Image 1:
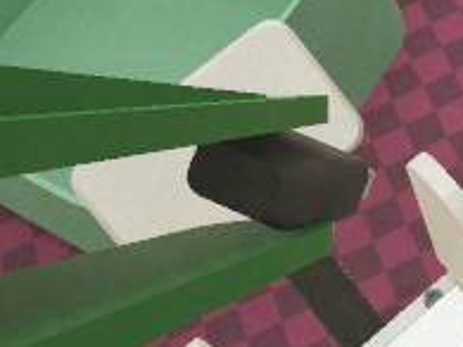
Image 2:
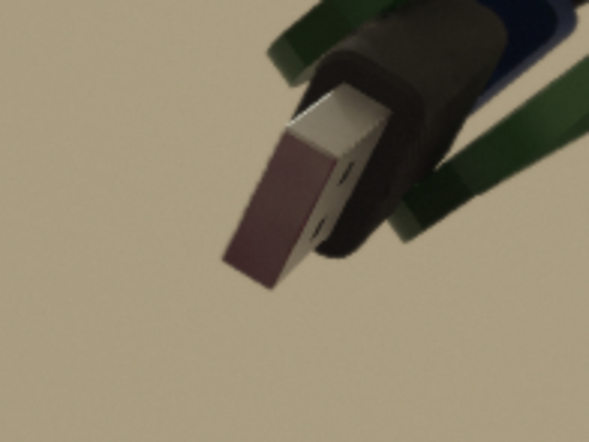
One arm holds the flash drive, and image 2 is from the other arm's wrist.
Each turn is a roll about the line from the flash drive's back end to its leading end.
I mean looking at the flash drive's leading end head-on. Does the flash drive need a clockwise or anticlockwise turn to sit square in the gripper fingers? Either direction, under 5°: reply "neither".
clockwise
